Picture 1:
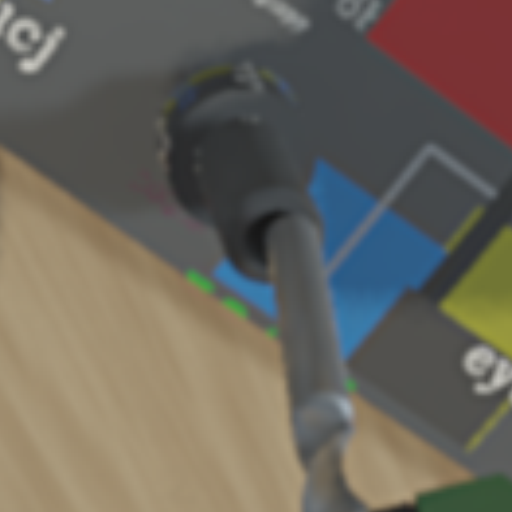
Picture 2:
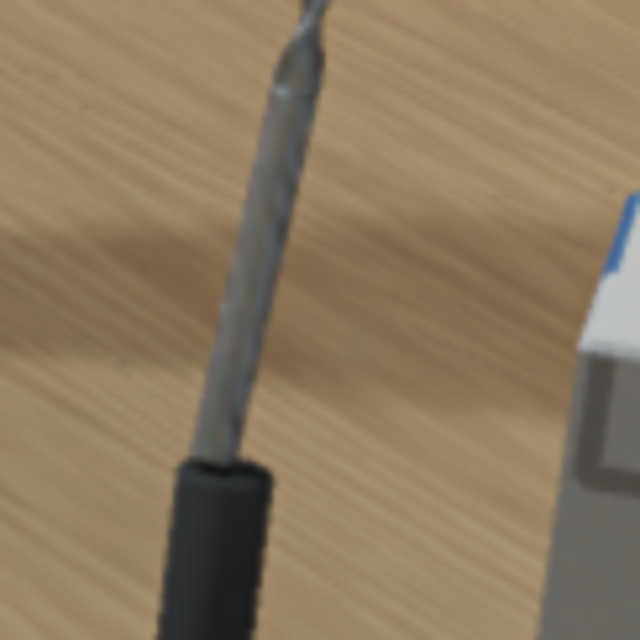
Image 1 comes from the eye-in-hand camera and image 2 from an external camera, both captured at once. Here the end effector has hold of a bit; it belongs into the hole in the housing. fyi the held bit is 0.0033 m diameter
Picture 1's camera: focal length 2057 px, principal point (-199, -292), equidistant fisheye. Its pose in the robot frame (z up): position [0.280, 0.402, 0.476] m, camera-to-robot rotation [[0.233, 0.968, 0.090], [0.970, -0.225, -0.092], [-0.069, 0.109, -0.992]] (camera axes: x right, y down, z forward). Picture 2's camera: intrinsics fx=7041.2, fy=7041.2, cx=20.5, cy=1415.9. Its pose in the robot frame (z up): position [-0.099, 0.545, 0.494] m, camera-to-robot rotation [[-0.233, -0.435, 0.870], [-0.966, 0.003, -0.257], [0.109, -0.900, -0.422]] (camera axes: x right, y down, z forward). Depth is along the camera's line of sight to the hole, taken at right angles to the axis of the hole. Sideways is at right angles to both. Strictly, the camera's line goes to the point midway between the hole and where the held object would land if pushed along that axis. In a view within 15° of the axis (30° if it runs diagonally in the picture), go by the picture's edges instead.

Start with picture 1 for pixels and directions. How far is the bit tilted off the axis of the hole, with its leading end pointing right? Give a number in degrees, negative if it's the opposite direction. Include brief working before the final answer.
Leading end at (292, 237)
30 mm back along its center line: (328, 466)
If it were straight, that would be at (387, 453)
The difference has a component of 58.7 px left
At about 20.68 px/mm, that's 58.7 / 20.68 = 2.8 mm
Its rear end leans asin(2.8 / 30) = 5° that way, so its leading end points right
Final answer: 5
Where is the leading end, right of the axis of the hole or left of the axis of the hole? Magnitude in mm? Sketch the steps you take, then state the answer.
Leading end at (292, 237), hole at (274, 238)
Gap along the axis ≈ 0.5 mm
Pushed straight in, it lands at (290, 234)
Its miss has a component of 16.6 px right
Scale that way ≈ 16.08 px/mm
Offset = 16.6 / 16.08 = 1.0 mm
Final answer: 1.0 mm right
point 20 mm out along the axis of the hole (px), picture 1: (330, 371)
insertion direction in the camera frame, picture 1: [0.07, -0.11, 0.99]
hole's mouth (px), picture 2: (226, 468)
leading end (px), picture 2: (212, 459)
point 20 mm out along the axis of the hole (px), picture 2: (263, 173)
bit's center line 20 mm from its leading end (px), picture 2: (278, 167)
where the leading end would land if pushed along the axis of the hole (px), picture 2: (211, 467)
